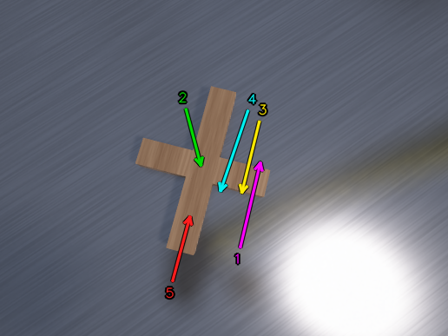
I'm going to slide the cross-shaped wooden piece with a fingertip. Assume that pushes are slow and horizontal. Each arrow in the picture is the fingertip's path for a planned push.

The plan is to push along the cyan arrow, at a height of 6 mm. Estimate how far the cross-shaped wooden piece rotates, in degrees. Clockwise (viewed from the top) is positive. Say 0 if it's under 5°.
28
